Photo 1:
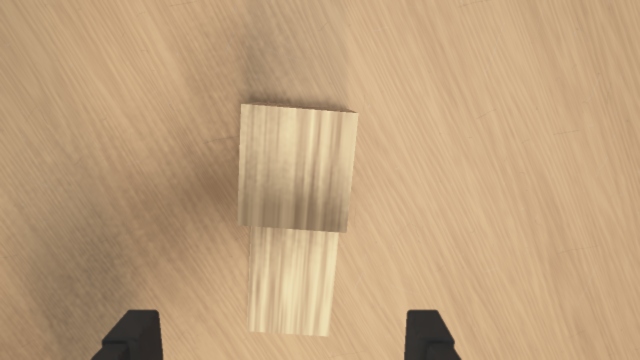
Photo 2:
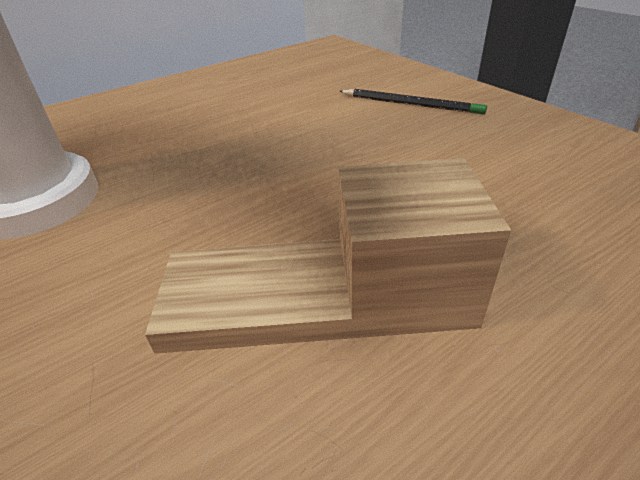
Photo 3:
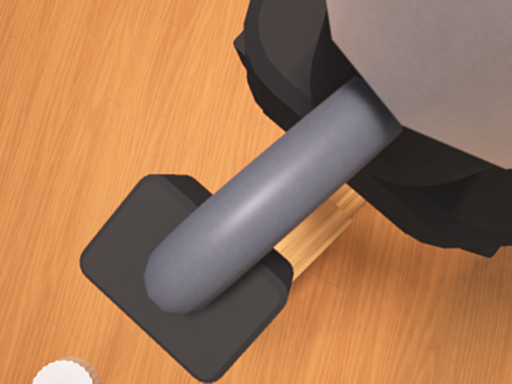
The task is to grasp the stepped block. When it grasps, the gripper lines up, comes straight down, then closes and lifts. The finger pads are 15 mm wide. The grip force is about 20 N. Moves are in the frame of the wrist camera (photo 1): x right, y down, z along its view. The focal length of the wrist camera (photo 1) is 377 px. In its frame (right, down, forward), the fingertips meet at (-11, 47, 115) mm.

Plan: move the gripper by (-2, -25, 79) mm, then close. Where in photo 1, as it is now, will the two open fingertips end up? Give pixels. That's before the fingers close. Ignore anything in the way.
(221, 223) and (365, 224)

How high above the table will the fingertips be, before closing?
73 mm

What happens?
The fingers miss it, and close on air.
